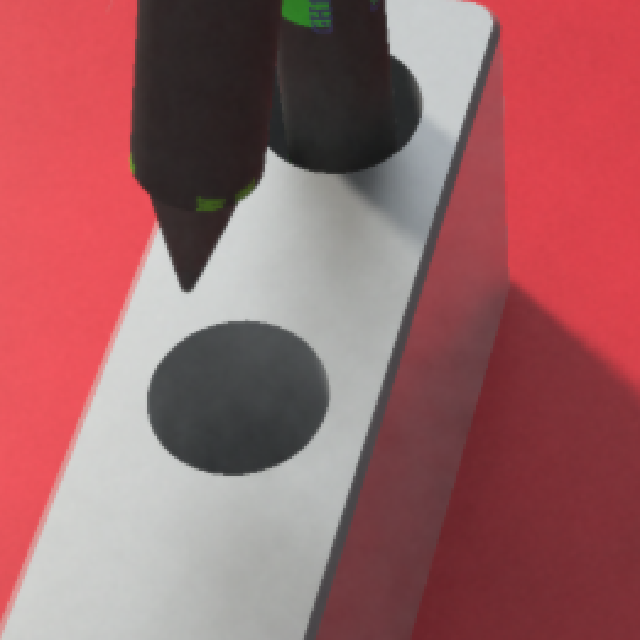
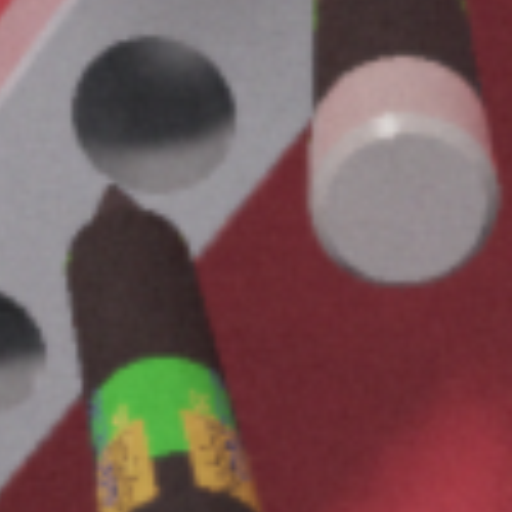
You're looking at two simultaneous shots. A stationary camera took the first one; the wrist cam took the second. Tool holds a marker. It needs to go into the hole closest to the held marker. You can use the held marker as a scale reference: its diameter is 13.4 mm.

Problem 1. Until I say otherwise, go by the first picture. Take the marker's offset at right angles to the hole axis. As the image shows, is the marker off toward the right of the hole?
No

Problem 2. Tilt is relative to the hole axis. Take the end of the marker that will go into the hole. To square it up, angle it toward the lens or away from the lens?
Away from the lens

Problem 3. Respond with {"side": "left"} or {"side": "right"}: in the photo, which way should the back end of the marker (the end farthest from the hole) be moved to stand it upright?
{"side": "left"}

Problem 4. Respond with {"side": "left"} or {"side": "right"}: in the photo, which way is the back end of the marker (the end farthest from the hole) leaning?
{"side": "right"}

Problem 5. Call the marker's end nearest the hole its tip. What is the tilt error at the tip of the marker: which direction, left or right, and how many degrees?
Left, 9.9°
